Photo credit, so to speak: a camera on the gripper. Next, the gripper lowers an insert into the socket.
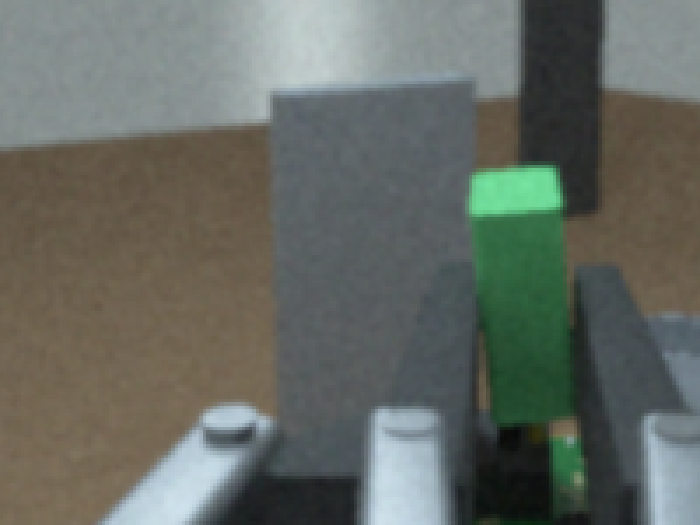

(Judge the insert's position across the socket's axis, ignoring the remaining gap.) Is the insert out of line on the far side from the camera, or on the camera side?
On the far side from the camera, 1.8 mm.

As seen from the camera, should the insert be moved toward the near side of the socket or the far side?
near

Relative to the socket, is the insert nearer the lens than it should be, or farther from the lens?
Farther

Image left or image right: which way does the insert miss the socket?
Image right

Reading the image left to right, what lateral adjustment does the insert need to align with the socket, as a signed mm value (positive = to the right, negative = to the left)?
-3.7 mm

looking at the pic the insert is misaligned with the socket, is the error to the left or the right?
to the right

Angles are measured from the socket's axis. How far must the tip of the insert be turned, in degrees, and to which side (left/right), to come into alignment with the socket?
6 degrees, left

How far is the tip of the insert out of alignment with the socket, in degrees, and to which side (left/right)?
6 degrees, right
